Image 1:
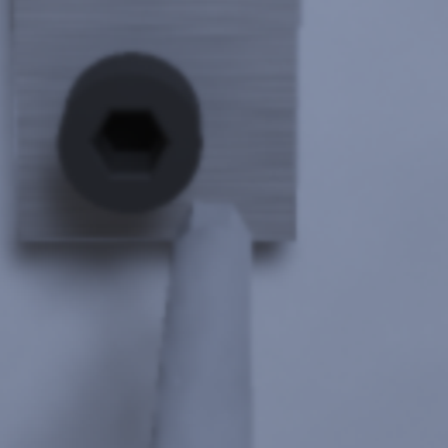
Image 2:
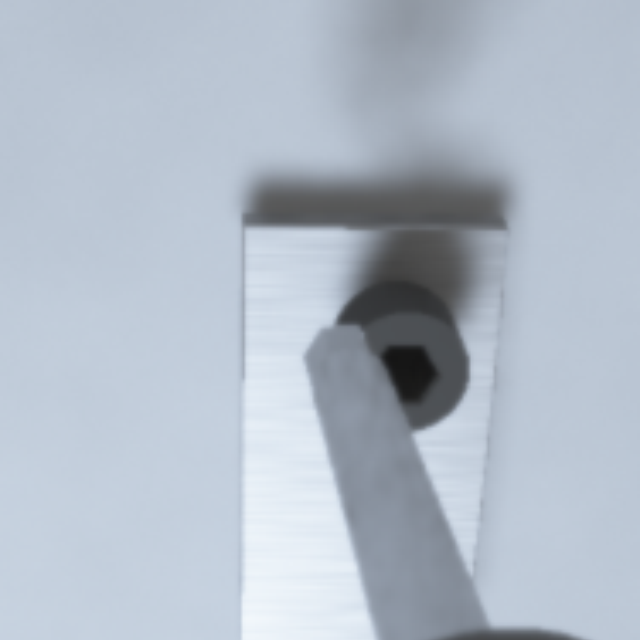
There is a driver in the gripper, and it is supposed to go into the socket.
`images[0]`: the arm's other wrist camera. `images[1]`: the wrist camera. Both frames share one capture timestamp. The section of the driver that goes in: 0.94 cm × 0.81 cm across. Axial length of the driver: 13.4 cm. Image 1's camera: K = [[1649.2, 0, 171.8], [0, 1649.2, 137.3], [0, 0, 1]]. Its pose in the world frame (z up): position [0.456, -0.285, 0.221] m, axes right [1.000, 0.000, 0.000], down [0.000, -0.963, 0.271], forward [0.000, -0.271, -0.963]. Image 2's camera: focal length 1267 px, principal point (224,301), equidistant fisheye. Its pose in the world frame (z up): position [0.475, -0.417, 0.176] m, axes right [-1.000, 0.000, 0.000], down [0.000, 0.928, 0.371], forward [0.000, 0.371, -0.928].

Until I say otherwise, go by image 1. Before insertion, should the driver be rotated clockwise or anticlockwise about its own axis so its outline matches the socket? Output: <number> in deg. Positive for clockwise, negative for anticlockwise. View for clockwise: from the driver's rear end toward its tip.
0

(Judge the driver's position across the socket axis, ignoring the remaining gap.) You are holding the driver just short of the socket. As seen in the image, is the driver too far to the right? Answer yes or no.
Yes

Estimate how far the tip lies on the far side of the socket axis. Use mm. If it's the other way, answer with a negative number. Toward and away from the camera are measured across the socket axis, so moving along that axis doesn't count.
+8.0

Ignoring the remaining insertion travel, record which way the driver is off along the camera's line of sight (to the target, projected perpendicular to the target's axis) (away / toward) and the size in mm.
Away, 8.0 mm

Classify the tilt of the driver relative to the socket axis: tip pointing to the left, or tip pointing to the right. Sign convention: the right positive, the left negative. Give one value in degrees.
+2

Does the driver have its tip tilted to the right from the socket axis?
yes

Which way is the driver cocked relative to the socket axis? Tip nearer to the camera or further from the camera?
nearer
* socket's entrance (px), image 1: (130,144)
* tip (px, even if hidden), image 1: (212,232)
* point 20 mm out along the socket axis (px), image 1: (125,191)
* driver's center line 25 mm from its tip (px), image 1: (208,316)
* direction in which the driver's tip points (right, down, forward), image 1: [0.04, -0.31, 0.95]
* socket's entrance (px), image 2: (404,374)
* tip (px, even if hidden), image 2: (339,354)
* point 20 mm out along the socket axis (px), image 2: (425,442)
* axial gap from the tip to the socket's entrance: 10.8 mm
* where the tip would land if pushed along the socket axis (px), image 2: (332,321)
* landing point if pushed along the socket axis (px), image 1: (210,204)
